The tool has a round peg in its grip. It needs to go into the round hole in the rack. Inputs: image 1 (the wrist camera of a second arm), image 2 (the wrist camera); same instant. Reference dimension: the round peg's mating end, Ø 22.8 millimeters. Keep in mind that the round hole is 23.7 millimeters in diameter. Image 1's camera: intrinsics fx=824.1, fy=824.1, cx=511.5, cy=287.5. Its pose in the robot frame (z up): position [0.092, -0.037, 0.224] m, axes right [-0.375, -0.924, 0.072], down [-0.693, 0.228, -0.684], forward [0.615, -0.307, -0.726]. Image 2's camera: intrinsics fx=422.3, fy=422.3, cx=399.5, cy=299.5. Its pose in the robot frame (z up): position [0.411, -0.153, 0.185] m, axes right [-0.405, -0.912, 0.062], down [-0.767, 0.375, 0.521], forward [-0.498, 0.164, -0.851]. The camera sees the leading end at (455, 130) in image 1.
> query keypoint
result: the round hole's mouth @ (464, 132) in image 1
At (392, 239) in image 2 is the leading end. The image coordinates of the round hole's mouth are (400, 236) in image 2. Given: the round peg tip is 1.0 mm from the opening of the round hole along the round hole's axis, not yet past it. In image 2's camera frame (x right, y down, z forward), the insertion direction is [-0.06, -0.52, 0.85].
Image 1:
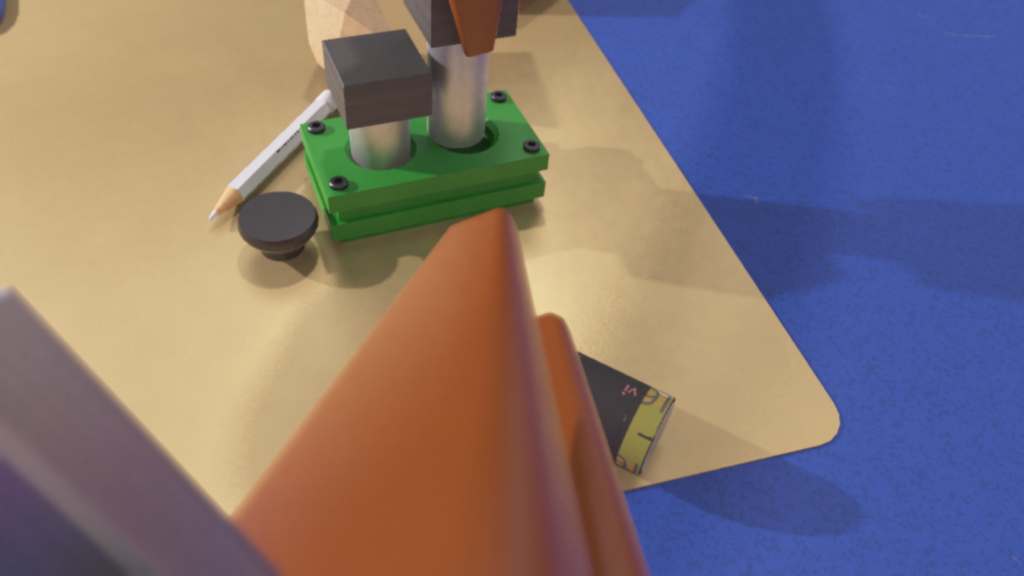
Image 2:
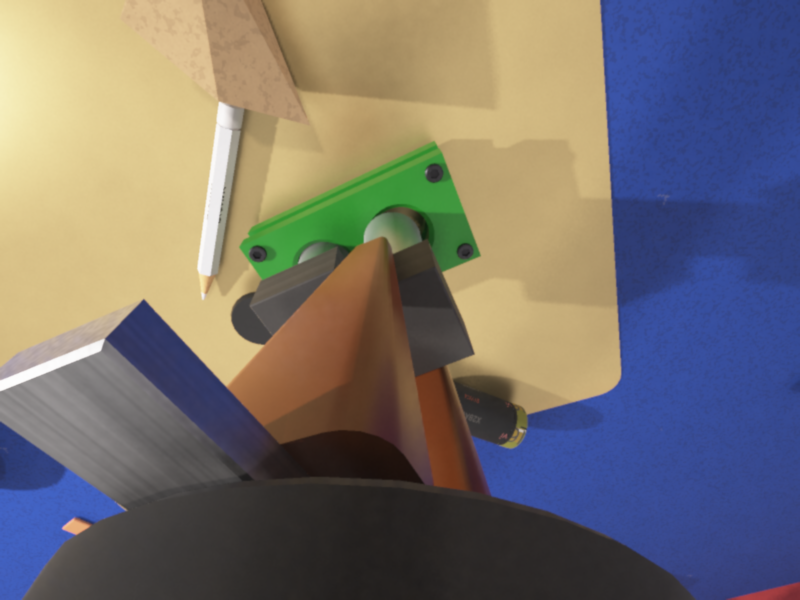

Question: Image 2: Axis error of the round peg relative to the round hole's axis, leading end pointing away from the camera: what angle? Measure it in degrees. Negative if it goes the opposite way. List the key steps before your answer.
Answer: If it were straight, the round peg would be seen about 23° from end-on
It's seen about 23° from end-on
Its tail end leans 23 - 23 = 0°
Answer: 0
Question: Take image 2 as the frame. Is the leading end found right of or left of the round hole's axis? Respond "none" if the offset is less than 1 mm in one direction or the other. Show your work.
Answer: Leading end at (392, 239), round hole at (400, 236)
Gap along the axis ≈ 1.0 mm
Pushed straight in, it lands at (392, 238)
Its miss has a component of 8.9 px left
Scale that way ≈ 2.46 px/mm
Offset = 8.9 / 2.46 = 3.6 mm
Answer: left
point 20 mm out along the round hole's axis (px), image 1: (466, 89)
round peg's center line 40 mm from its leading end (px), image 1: (458, 40)
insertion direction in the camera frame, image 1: [-0.07, 0.68, 0.73]
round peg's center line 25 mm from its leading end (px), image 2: (395, 267)
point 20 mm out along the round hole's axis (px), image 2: (404, 258)
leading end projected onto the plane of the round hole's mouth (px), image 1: (455, 132)
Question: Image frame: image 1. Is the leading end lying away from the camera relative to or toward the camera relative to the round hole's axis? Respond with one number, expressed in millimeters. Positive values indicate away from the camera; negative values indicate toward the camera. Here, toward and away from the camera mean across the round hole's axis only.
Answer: -0.3
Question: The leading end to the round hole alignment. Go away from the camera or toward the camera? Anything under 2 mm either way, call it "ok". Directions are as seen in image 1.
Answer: ok
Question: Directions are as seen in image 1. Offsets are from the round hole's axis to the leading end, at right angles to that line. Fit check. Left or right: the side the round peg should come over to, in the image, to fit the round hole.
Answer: Right
